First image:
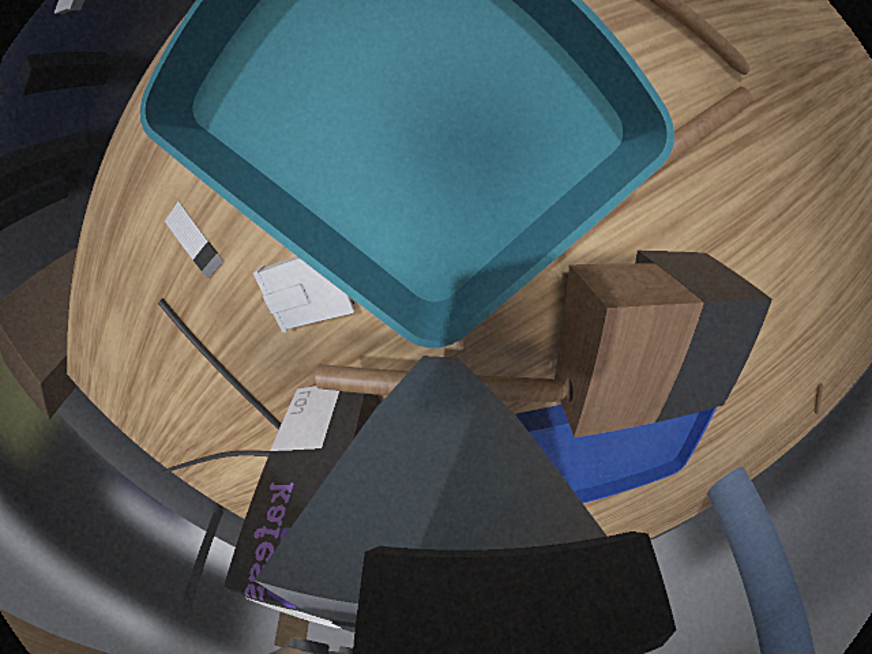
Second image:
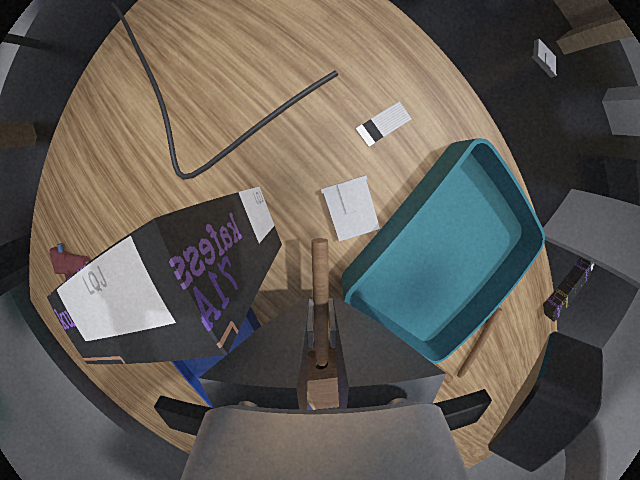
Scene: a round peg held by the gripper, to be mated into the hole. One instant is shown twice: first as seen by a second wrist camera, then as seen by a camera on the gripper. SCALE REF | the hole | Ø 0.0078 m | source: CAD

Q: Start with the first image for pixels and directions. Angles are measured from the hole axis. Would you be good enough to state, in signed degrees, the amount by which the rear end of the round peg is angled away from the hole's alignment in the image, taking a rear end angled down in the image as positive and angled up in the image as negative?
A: -7°
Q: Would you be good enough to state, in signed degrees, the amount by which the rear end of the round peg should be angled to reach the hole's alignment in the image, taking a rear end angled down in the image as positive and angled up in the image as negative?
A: +7°
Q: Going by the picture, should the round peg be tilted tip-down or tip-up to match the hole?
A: tip-up
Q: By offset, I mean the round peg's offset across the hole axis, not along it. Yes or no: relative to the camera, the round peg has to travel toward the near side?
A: No
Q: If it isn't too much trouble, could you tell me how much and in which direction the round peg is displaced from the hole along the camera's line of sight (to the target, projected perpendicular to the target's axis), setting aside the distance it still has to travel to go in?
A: 1.2 mm toward the camera
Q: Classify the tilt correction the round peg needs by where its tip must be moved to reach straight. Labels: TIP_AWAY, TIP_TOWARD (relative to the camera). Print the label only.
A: TIP_TOWARD
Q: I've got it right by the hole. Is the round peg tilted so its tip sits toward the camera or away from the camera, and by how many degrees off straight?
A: Tip away from the camera, 7°
